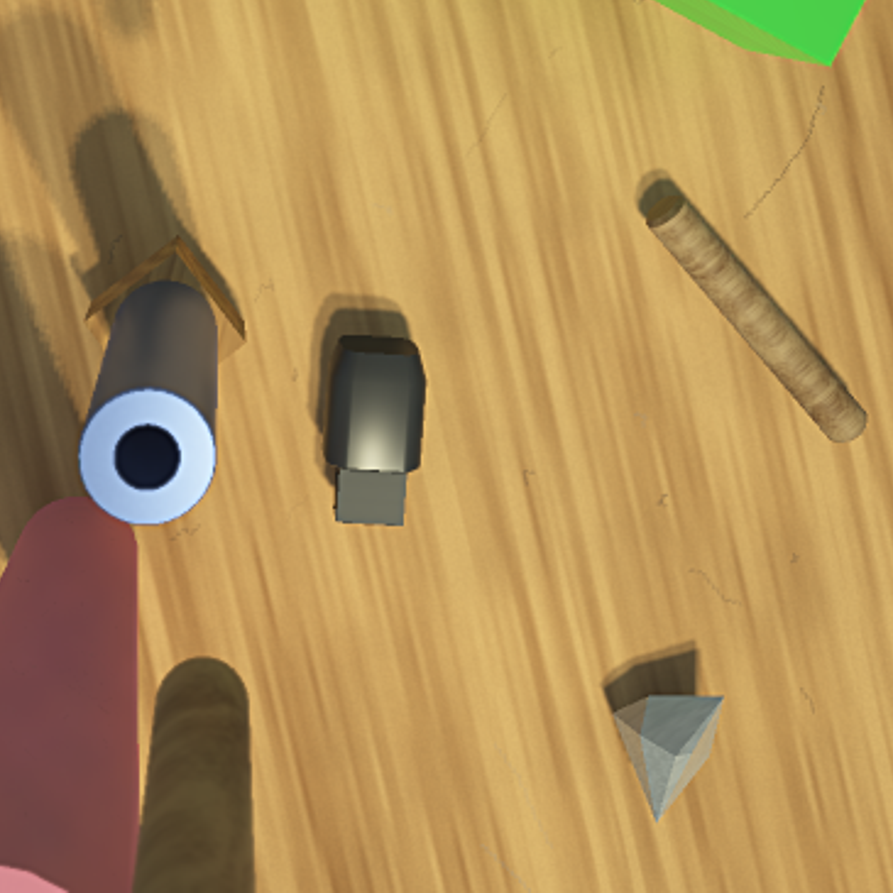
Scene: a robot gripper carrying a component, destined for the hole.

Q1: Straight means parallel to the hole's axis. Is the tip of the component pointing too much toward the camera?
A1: No
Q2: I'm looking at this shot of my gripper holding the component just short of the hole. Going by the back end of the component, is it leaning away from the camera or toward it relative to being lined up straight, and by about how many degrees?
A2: Toward the camera, 7.6°
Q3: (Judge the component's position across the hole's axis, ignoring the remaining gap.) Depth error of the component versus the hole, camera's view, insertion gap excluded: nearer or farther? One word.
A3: nearer
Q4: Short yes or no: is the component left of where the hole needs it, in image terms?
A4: No
